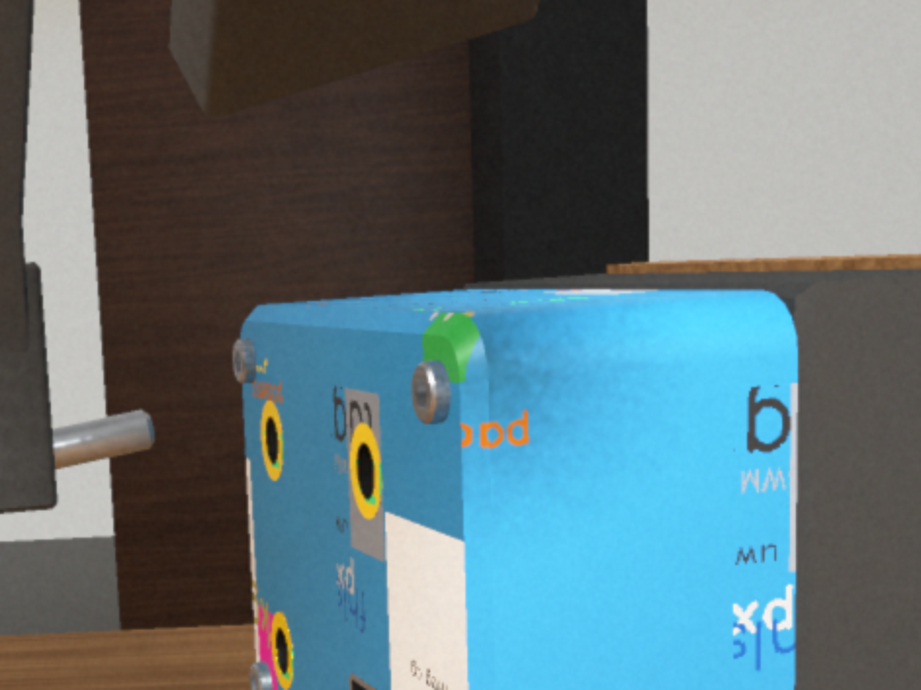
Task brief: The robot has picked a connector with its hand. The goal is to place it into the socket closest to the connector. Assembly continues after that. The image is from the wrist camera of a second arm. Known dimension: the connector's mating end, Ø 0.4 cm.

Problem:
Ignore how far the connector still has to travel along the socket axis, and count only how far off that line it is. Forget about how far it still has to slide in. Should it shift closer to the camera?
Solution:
Yes
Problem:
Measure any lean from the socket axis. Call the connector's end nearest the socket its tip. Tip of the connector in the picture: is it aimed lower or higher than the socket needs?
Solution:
higher
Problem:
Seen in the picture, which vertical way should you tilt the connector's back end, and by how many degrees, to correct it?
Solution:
Up, 7°
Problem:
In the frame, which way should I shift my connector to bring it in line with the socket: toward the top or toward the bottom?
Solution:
bottom
